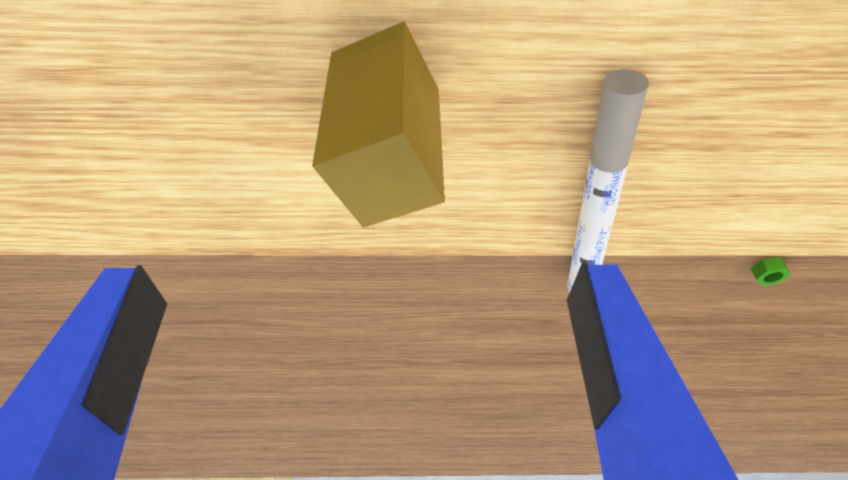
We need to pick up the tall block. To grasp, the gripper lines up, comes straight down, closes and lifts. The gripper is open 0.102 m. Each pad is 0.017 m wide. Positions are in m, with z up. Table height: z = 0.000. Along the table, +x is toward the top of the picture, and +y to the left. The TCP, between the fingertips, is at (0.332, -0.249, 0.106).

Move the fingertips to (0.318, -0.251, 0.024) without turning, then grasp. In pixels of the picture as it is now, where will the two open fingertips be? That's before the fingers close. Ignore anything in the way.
(244, 116) and (527, 115)

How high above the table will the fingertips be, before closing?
0.024 m

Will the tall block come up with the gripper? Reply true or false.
true
